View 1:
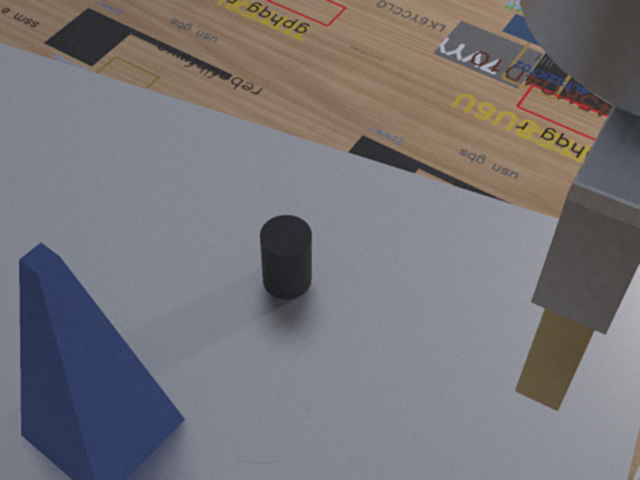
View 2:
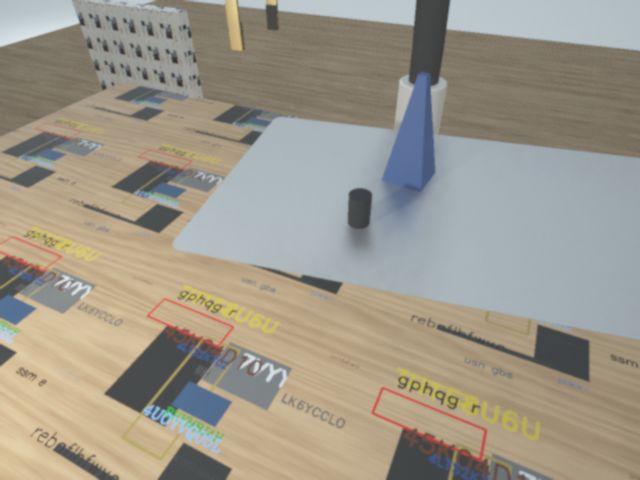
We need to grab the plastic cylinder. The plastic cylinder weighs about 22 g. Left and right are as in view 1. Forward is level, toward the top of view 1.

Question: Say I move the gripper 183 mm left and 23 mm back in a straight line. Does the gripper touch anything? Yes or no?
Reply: No
